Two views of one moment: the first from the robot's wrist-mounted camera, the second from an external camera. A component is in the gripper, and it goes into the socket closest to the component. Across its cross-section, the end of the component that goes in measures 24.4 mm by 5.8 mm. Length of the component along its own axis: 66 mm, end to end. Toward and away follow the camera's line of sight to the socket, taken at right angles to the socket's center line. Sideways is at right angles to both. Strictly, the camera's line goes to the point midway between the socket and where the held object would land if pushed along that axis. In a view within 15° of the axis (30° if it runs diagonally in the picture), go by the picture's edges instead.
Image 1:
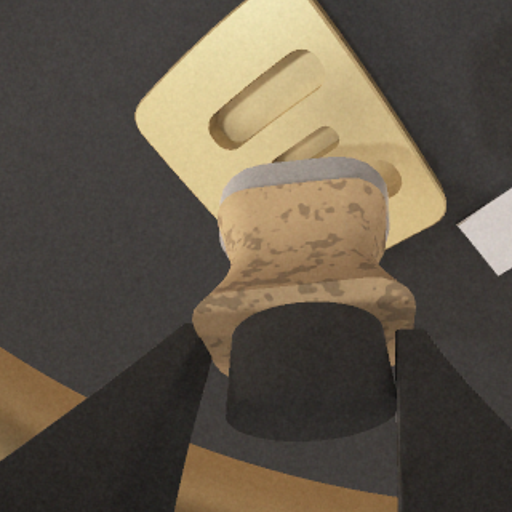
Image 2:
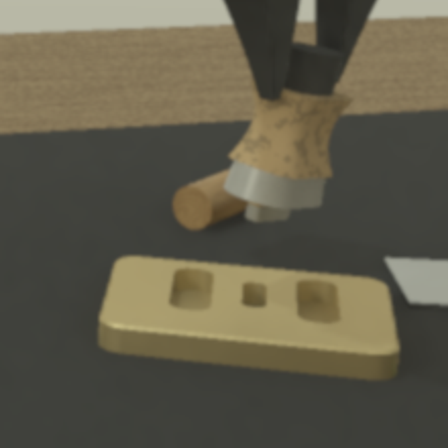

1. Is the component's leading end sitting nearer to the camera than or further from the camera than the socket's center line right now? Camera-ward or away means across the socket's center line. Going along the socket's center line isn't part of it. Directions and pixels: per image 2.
Further
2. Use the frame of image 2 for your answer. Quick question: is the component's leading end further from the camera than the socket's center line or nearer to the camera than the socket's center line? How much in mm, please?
4.8 mm further
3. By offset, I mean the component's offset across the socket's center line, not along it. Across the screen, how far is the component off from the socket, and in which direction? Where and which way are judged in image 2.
2.3 mm to the right
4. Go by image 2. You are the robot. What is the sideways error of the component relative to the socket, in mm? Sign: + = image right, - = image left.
+2.3 mm
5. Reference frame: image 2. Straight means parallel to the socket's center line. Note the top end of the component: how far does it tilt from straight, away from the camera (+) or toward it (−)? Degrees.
4.7°
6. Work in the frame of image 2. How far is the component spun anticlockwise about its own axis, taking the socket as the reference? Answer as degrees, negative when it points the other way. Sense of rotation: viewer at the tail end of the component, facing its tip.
-32.5
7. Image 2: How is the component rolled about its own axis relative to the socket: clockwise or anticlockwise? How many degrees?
32.5 deg clockwise
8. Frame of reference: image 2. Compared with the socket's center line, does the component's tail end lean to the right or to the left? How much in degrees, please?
10.5 deg right
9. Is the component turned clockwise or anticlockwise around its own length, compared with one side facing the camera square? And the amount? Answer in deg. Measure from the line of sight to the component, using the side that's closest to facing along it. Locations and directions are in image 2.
28.9 deg clockwise
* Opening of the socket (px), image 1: [303, 153]
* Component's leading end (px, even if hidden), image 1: [303, 188]
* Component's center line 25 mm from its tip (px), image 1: [304, 247]
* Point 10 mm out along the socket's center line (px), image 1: [298, 165]
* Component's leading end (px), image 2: [266, 218]
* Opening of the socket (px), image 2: [254, 294]
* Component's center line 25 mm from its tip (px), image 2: [284, 154]
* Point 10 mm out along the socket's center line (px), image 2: [256, 269]
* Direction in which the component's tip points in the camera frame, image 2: [-0.21, 0.96, 0.20]
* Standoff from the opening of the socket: 28.7 mm
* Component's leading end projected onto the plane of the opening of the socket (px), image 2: [260, 291]
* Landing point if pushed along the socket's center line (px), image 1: [318, 151]
